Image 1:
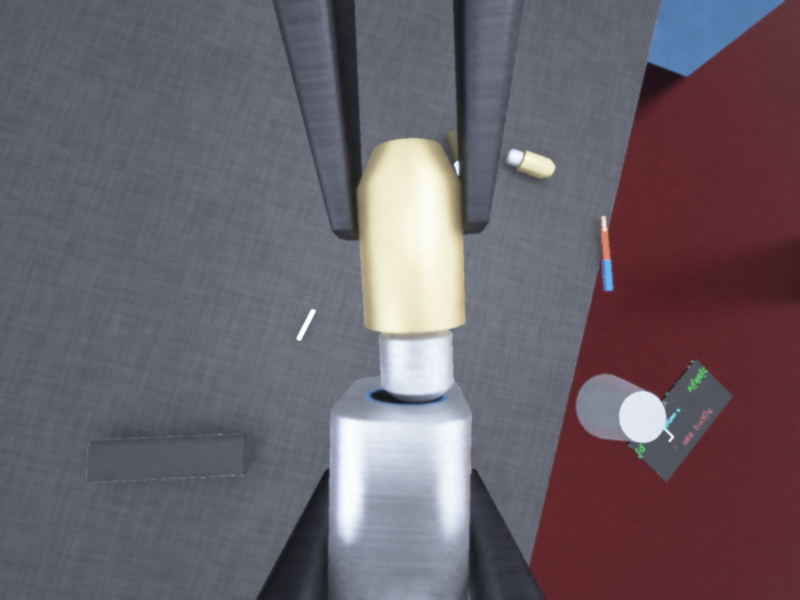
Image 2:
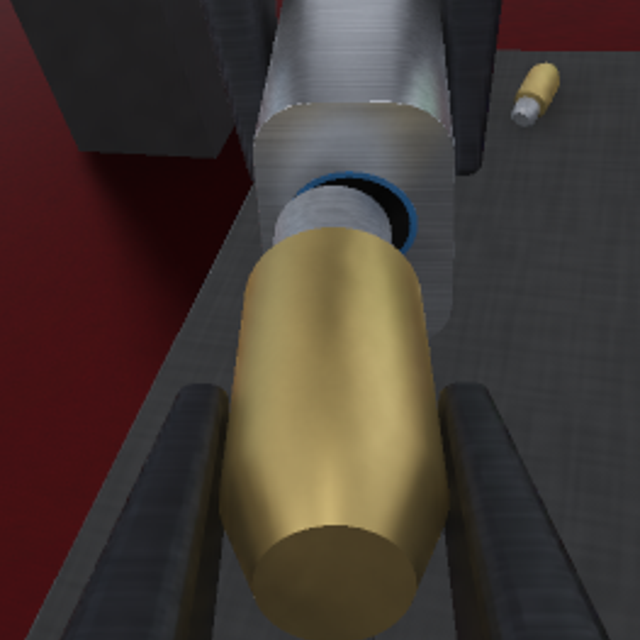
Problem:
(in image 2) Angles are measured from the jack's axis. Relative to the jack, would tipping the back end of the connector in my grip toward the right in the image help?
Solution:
No
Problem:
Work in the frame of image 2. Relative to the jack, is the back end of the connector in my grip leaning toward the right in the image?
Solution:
Yes
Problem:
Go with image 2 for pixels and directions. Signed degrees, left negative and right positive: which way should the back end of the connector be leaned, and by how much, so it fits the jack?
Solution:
-3°
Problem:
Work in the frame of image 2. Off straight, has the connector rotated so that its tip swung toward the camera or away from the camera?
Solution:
Away from the camera
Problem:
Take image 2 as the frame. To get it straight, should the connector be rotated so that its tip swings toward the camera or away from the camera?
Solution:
Toward the camera
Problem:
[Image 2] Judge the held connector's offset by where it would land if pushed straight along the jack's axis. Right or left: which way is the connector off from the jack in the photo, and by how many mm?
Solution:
Left, 2.3 mm
